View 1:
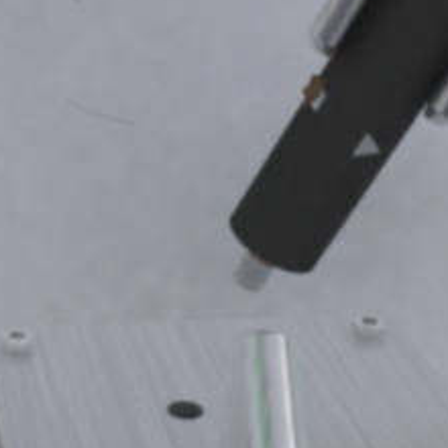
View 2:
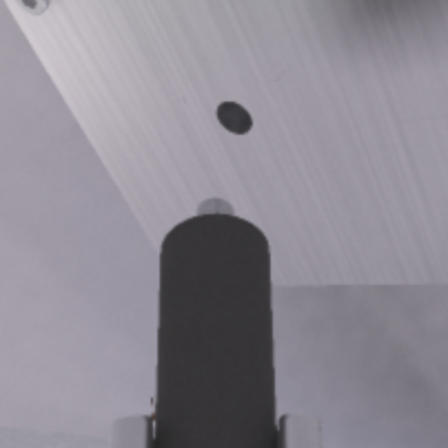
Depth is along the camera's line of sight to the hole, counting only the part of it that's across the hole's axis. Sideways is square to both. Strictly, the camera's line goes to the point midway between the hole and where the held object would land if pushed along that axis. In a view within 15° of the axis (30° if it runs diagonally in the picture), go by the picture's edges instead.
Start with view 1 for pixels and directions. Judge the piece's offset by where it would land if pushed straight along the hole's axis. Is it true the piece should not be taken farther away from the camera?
Yes

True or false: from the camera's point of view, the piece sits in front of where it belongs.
False

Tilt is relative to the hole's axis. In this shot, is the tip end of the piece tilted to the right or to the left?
It's tilted to the left.

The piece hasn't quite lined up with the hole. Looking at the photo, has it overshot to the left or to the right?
It has overshot to the right.

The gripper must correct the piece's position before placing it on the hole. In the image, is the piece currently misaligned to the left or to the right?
To the right

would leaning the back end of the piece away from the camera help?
yes

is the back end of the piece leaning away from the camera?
no
